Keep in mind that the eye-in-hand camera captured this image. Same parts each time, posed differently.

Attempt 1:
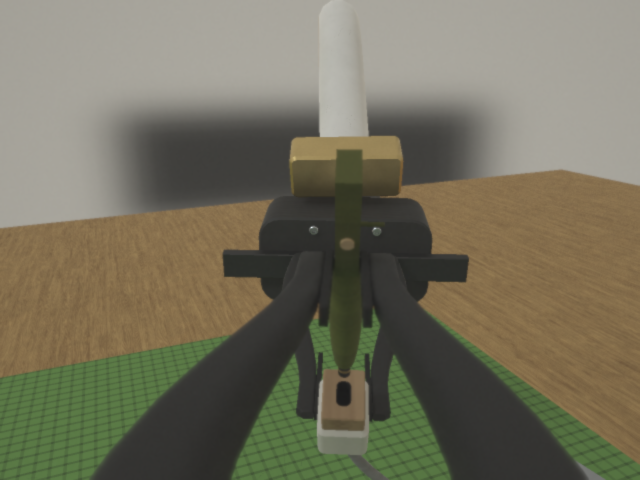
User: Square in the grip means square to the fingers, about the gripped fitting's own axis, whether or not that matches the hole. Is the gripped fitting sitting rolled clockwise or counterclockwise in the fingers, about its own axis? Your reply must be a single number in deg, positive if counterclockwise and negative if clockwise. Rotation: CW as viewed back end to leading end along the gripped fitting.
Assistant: 0

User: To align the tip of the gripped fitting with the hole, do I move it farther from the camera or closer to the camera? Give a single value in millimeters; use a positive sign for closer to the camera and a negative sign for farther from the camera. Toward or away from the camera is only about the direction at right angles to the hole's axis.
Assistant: 0.0

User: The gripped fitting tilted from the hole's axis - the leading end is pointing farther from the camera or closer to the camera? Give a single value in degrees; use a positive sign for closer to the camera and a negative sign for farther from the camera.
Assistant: 0

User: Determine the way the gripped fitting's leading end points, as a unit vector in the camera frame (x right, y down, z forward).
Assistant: [0.01, 0.70, 0.71]

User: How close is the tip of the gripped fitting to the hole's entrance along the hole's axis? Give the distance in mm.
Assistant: 14.9 mm

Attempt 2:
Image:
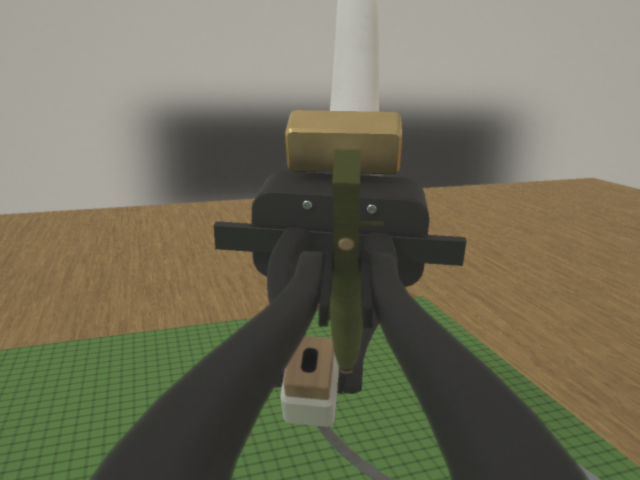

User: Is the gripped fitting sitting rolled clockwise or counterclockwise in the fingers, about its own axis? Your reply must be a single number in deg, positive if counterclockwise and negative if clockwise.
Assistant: 0

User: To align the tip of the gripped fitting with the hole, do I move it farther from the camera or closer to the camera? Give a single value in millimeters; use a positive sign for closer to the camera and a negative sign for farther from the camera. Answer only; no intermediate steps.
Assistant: -3.7

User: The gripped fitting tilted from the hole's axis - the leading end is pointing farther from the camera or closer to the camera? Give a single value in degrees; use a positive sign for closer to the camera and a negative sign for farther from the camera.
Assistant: 0

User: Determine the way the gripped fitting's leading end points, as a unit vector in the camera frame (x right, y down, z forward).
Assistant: [0.03, 0.70, 0.71]

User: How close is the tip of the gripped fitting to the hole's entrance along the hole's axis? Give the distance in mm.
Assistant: 0.2 mm

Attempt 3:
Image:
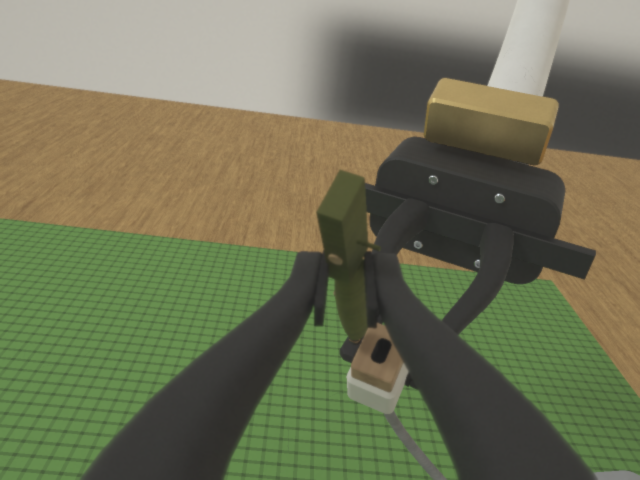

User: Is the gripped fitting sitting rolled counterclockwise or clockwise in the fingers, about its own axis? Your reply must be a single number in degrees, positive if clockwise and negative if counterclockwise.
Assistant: +23

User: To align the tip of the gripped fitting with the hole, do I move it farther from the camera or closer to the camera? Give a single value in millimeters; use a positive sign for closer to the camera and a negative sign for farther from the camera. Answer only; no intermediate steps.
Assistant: +3.5

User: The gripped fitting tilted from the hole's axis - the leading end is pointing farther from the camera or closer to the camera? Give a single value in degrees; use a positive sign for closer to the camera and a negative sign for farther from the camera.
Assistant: -7

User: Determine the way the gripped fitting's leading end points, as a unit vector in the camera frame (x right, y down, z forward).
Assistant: [0.10, 0.51, 0.86]

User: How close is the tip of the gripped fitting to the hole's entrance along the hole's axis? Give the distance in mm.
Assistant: 2.9 mm

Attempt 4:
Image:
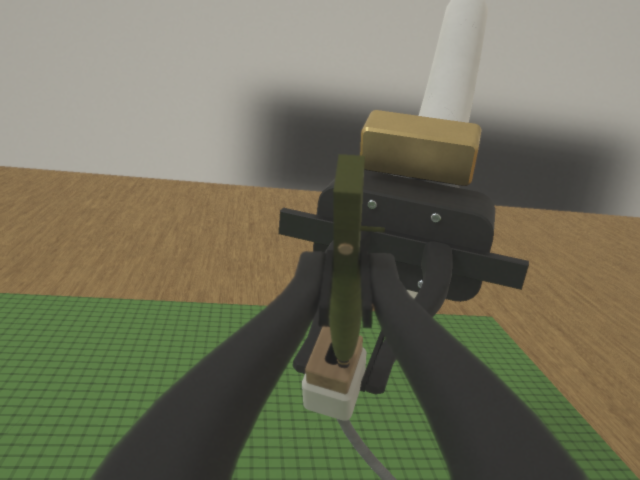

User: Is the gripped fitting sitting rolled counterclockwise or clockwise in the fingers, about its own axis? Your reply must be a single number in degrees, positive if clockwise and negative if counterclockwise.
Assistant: +4

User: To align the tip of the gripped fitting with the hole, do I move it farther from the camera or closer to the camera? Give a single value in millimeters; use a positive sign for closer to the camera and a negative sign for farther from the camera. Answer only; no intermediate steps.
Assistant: -4.0

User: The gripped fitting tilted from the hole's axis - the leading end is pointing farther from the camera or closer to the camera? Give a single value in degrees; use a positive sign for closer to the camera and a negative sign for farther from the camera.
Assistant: -4

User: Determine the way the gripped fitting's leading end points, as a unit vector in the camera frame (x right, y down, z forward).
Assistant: [0.01, 0.65, 0.76]

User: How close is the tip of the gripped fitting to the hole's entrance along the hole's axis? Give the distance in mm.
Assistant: 2.2 mm

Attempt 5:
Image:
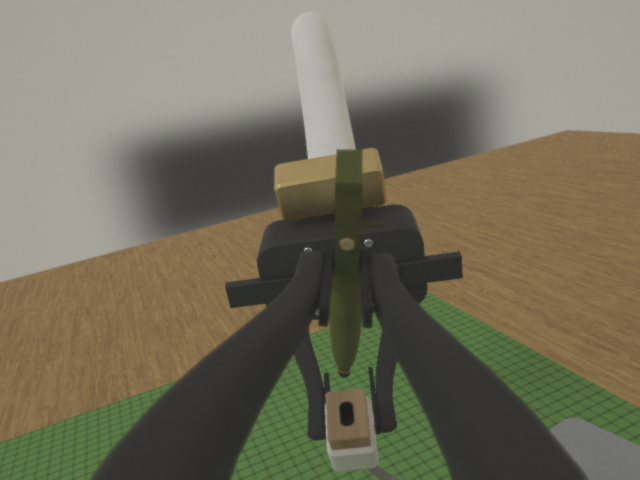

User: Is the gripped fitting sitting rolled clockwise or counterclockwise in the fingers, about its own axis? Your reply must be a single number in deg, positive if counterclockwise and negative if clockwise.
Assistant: 0

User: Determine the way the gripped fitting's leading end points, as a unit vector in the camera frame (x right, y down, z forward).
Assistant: [0.01, 0.70, 0.71]

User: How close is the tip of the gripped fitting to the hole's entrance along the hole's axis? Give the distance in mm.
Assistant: 28.8 mm

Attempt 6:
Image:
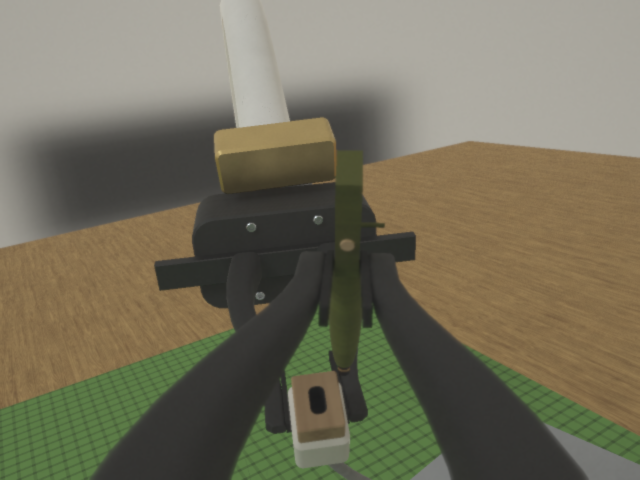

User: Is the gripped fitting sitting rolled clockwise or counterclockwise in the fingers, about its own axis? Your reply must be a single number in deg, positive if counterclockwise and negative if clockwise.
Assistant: 0

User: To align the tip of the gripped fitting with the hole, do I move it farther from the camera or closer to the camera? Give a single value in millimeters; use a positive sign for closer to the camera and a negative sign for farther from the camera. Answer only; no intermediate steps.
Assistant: +10.9

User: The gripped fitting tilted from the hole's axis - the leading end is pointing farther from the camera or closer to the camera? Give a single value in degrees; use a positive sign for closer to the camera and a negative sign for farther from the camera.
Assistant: 0

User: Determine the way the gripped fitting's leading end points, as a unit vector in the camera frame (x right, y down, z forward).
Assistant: [0.01, 0.69, 0.72]

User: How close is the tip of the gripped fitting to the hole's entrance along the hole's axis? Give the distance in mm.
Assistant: 0.1 mm
